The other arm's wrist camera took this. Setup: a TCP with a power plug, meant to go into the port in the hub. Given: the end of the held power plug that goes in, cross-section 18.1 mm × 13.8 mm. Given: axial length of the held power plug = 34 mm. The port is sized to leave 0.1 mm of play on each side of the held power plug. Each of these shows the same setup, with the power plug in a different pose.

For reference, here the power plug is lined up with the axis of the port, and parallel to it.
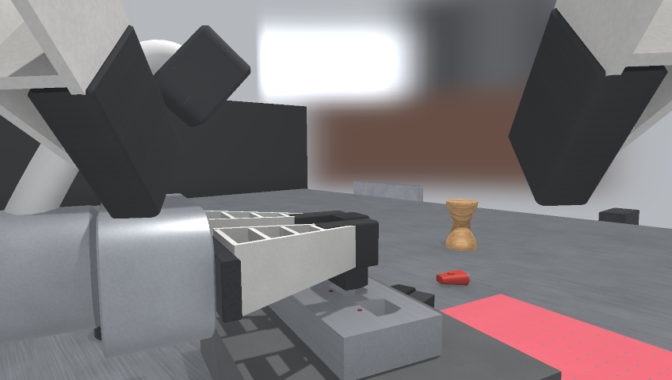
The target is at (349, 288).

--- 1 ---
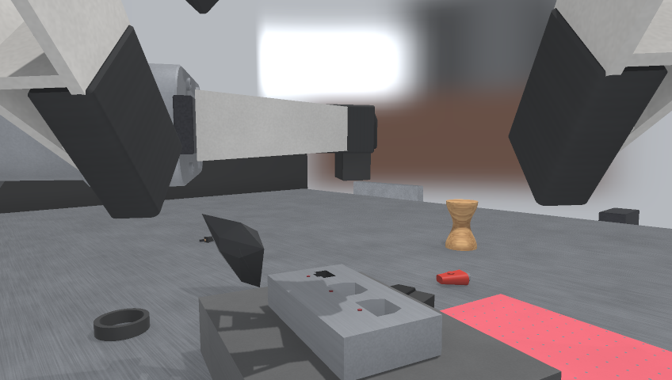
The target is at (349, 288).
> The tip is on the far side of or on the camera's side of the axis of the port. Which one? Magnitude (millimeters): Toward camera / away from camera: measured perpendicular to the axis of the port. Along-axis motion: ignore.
far side, 0.9 mm

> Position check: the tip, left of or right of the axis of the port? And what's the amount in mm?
right, 1.9 mm

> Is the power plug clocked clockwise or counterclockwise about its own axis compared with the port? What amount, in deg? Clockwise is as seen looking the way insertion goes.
clockwise, 15°
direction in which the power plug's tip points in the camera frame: [-0.01, 0.99, 0.13]

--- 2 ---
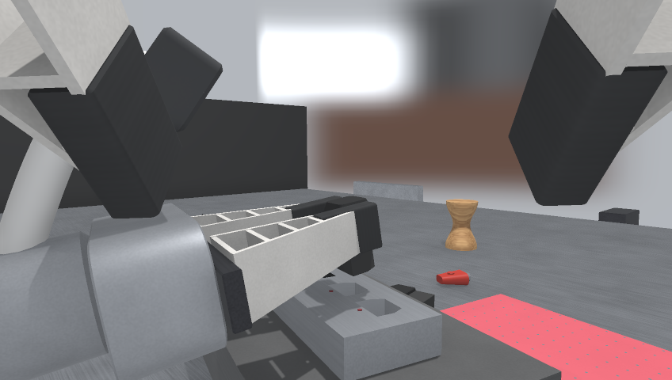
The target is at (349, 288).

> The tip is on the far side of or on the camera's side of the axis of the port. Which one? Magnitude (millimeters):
camera's side, 1.2 mm

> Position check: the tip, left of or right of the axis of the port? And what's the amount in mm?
right, 3.2 mm

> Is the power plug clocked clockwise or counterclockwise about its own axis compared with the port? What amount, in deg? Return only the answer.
counterclockwise, 1°
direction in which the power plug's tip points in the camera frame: [0.14, 0.98, 0.16]

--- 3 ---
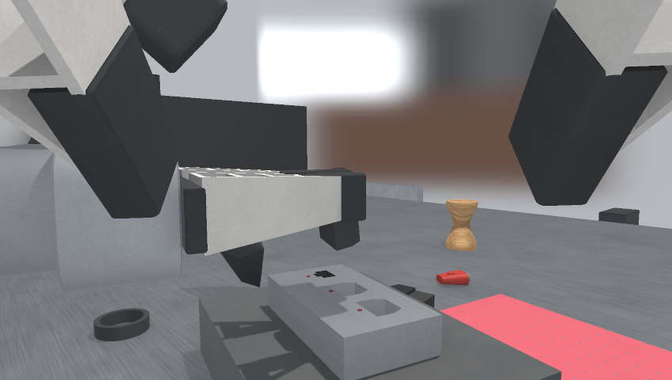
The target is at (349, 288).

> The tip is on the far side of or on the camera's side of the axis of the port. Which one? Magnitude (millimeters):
camera's side, 1.9 mm

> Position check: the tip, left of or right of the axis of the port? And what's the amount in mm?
left, 3.8 mm

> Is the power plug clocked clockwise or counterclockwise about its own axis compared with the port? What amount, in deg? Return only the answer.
clockwise, 2°
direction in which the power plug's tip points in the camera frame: [0.09, 0.95, 0.30]

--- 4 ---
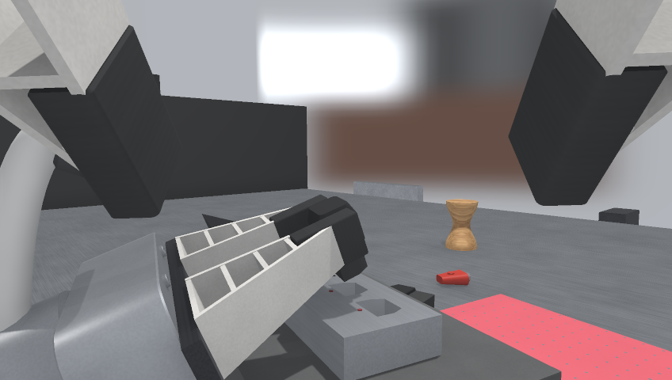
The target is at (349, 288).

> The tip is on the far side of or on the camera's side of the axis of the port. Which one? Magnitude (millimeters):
camera's side, 5.2 mm

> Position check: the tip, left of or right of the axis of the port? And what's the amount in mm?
right, 0.1 mm

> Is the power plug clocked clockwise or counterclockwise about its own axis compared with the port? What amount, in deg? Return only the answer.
clockwise, 5°
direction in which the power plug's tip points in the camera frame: [0.30, 0.90, 0.31]

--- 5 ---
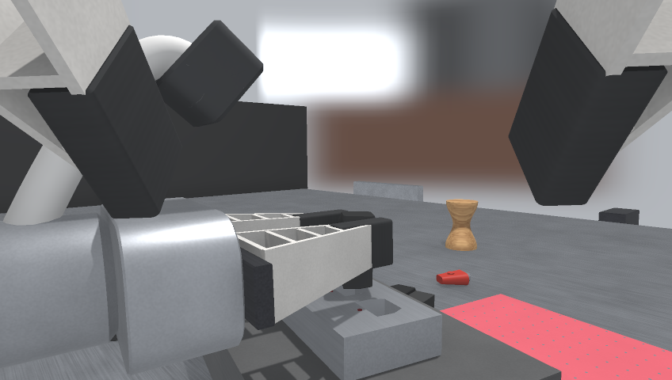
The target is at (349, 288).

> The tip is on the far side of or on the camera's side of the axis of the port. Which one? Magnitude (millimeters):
camera's side, 2.3 mm

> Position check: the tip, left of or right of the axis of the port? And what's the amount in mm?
right, 3.3 mm

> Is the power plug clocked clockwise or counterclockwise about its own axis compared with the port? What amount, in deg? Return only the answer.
clockwise, 24°
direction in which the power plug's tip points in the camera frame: [-0.02, 1.00, 0.09]

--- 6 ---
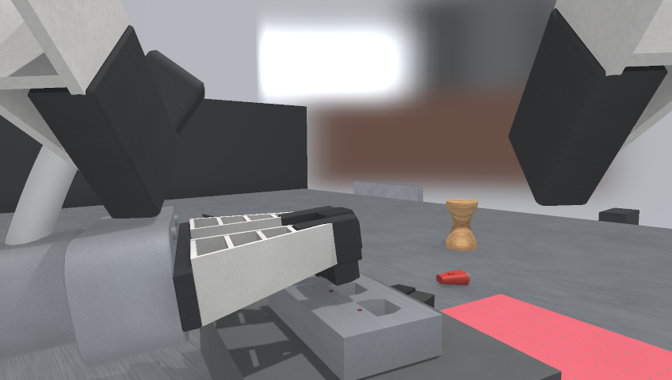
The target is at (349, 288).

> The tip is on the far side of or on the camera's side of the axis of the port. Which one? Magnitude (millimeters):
far side, 2.8 mm

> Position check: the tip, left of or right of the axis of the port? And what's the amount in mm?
left, 3.6 mm

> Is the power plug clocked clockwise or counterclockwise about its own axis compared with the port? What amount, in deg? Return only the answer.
clockwise, 4°
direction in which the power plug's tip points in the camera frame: [0.12, 0.98, 0.13]

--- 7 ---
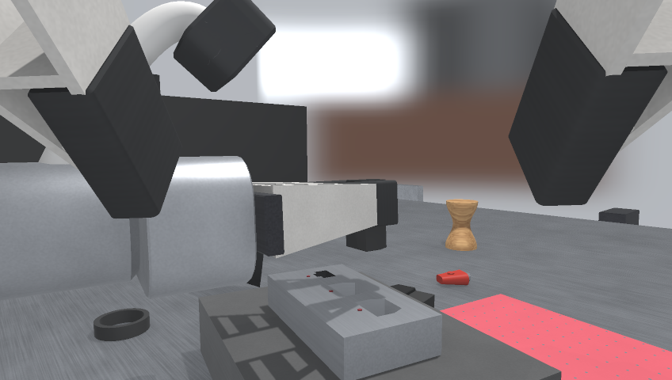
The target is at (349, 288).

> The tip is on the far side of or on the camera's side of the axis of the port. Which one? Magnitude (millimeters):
far side, 6.1 mm

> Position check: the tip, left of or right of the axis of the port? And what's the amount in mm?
right, 9.1 mm

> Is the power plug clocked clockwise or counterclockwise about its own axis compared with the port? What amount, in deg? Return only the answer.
counterclockwise, 3°
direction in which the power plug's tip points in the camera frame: [0.03, 1.00, 0.05]
